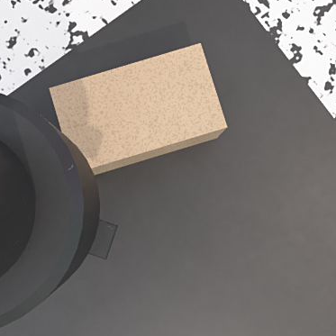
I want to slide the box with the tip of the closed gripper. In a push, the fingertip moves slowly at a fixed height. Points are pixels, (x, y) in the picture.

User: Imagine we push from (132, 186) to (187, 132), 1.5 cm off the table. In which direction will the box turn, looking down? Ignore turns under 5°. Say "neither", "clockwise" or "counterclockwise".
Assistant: counterclockwise
